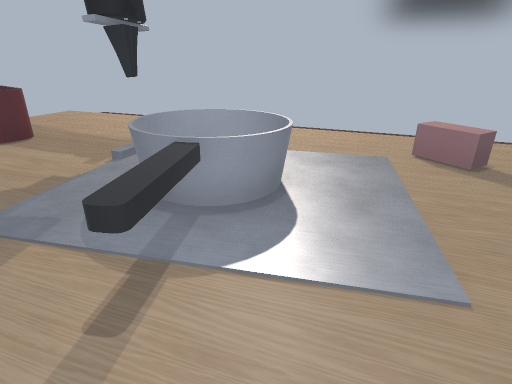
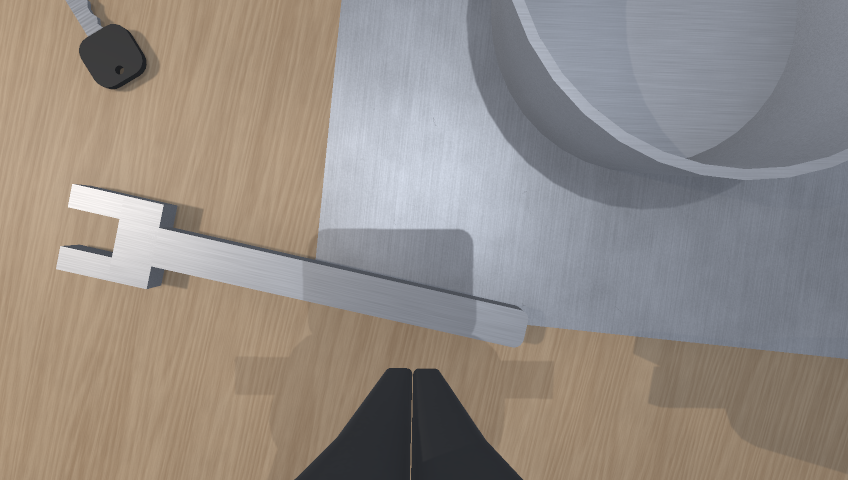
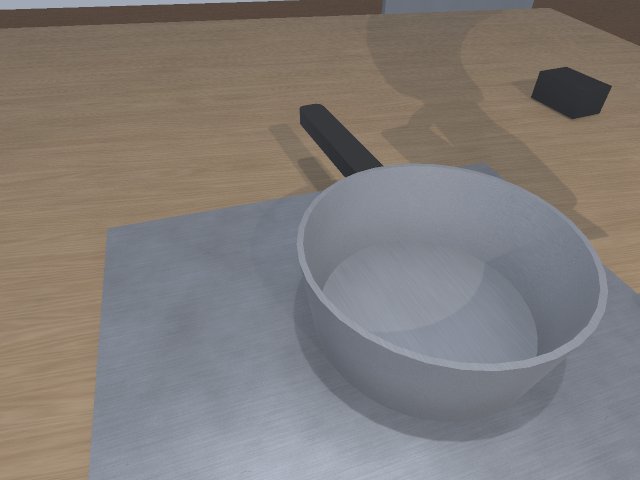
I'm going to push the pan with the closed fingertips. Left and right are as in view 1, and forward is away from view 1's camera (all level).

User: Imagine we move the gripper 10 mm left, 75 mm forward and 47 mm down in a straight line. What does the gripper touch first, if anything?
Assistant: Nothing
